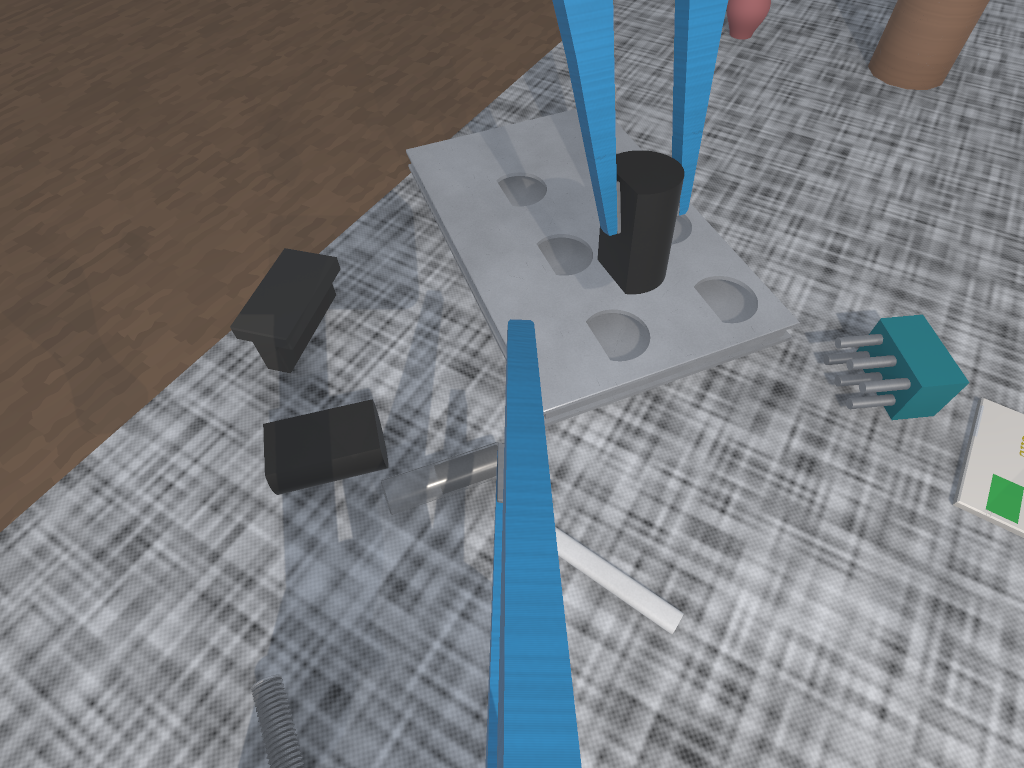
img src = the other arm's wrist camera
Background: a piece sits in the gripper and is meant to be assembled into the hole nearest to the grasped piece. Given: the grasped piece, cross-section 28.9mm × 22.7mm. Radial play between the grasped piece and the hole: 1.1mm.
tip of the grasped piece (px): [629, 270]
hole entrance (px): [616, 334]
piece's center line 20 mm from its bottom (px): [634, 228]
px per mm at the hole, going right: 2.2
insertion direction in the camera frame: [0.02, 0.58, 0.82]
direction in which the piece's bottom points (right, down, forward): [0.06, 0.64, 0.76]
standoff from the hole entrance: 39.8 mm
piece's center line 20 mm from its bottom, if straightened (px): [637, 231]
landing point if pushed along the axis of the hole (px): [616, 334]

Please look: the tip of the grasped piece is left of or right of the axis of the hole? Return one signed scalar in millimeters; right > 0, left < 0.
0.1

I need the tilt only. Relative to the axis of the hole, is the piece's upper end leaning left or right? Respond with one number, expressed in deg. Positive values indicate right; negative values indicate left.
-3

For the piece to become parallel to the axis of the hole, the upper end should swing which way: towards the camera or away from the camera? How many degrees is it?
4° towards

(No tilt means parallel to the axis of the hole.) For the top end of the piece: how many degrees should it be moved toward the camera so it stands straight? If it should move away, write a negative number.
+4°
